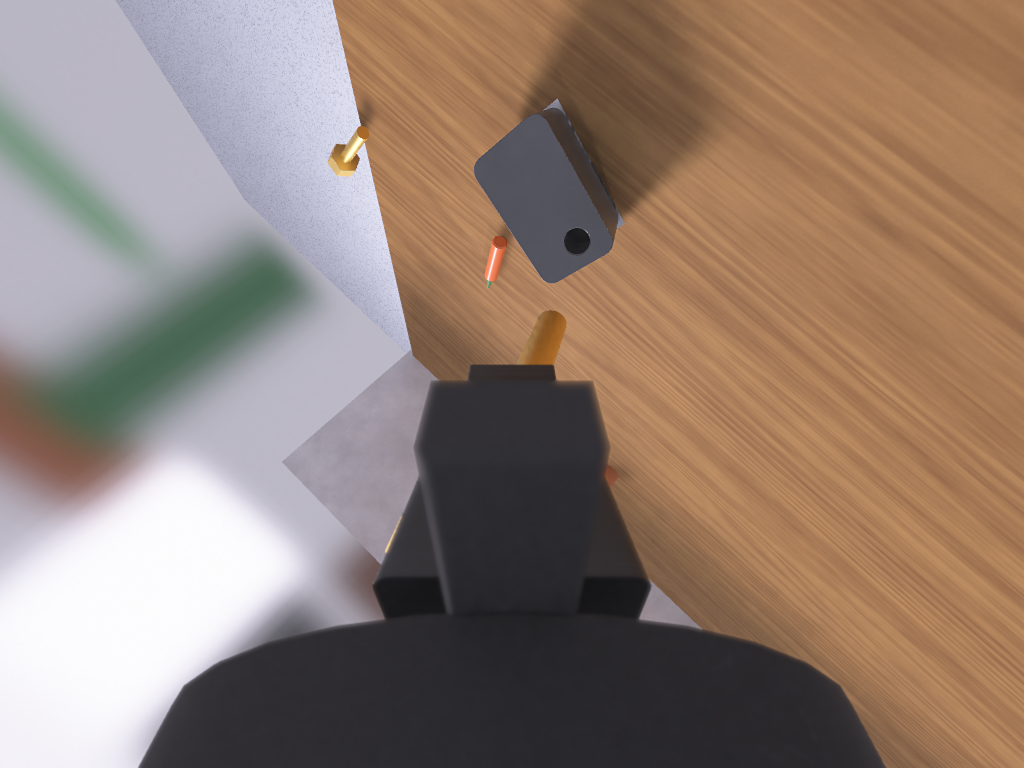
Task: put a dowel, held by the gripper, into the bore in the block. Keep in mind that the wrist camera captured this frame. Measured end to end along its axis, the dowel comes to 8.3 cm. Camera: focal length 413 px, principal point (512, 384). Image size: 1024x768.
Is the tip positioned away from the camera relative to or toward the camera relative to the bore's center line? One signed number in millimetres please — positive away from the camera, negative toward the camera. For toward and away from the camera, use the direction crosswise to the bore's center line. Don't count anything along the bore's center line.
-1.2
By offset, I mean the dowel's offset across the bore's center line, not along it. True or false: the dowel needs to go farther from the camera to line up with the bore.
True
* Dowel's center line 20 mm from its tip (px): (538, 358)
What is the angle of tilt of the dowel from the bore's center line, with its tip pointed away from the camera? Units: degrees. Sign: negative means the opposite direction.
0
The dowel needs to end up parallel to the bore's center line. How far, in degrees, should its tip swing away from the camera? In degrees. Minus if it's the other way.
0
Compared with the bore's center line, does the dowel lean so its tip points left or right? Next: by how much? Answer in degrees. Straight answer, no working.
0°
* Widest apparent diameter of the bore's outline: 26 px
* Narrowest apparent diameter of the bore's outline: 26 px
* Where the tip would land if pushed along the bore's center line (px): (584, 242)
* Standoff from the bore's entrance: 81.3 mm
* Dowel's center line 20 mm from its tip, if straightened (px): (538, 358)
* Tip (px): (551, 324)
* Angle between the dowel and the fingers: 15°
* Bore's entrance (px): (576, 241)
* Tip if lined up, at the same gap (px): (540, 323)
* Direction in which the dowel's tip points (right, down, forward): [0.26, -0.58, 0.77]
